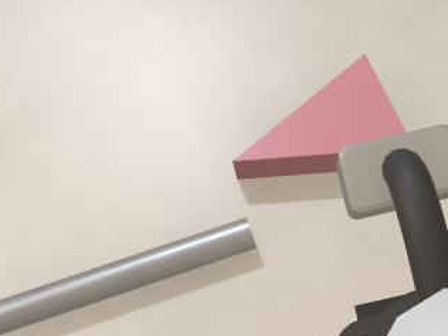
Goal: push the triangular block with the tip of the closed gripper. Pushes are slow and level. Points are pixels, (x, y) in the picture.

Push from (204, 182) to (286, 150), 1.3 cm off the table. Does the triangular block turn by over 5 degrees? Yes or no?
No
